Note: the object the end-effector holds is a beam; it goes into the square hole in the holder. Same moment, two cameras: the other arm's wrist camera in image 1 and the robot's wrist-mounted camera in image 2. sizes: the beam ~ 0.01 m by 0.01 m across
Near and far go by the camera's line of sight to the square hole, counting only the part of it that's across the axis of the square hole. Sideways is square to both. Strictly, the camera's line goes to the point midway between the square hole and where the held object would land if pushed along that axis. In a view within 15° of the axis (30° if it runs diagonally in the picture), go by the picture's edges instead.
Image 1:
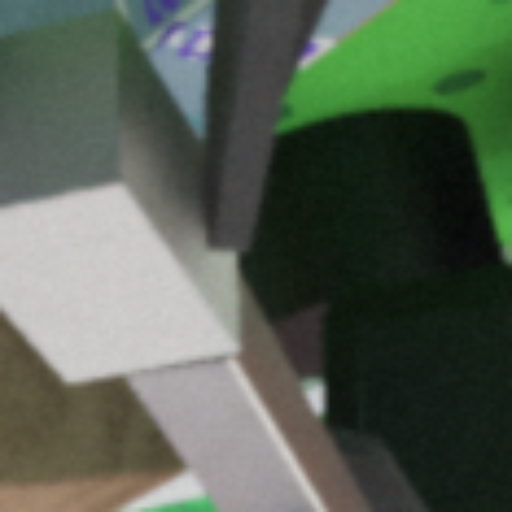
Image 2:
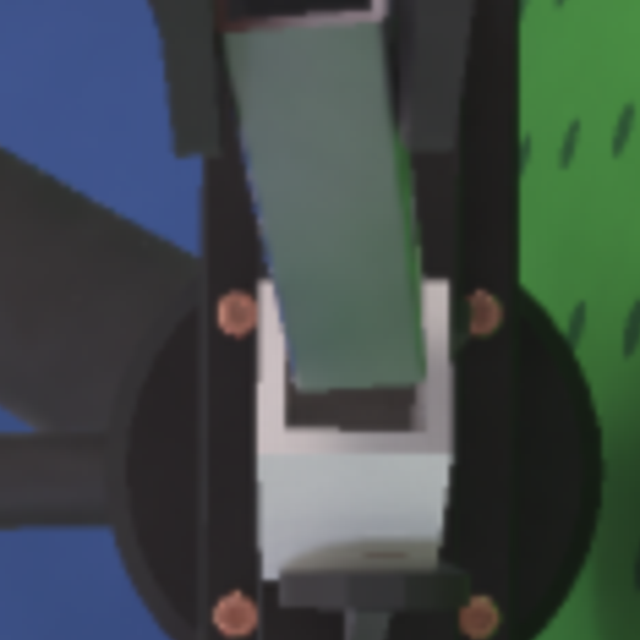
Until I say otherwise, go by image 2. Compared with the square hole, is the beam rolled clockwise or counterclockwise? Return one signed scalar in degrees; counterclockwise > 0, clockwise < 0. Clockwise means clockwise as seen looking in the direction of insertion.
2
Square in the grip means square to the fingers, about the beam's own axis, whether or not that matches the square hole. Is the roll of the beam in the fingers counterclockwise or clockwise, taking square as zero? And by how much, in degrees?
0°
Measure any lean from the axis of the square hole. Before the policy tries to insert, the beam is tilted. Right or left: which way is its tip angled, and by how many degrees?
Right, 5 degrees
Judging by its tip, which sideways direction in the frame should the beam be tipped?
Left
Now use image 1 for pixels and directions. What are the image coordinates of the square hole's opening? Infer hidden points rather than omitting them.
(151, 288)
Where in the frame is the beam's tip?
(178, 318)
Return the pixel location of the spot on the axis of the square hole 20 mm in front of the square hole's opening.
(224, 386)
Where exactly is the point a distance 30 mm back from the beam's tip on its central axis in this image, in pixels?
(276, 476)
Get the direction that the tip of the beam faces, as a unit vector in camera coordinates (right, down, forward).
[-0.38, -0.42, -0.82]
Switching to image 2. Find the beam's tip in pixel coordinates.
(358, 327)
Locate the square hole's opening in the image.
(354, 366)
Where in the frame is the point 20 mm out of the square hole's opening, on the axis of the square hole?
(359, 244)
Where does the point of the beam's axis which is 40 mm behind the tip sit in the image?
(311, 41)
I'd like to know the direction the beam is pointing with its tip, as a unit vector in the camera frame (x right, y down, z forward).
[0.11, 0.37, 0.92]
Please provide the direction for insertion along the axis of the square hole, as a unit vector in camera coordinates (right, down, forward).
[0.02, 0.38, 0.93]
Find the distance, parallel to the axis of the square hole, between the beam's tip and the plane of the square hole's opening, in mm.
6 mm
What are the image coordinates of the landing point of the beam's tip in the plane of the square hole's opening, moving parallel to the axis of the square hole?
(357, 363)
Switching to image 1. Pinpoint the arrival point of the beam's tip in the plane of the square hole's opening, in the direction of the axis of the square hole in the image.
(153, 285)
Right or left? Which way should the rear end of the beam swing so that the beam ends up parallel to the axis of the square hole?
right
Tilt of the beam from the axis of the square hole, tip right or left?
right
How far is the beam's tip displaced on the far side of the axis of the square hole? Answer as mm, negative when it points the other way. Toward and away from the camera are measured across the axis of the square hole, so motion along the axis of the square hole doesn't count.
0
